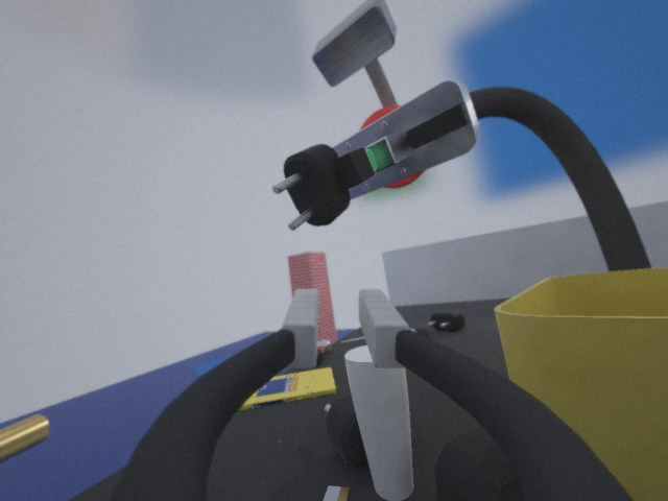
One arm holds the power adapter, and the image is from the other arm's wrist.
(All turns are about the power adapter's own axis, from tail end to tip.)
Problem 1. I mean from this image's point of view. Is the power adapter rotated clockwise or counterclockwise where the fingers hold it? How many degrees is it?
Clockwise, 12 degrees

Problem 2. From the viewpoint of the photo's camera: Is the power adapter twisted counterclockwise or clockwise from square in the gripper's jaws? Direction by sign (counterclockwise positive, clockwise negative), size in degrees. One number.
-12

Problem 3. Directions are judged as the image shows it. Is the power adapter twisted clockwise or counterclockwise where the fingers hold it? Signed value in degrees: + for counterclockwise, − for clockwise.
-12

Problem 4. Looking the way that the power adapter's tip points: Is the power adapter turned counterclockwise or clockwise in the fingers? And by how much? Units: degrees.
Counterclockwise, 12 degrees
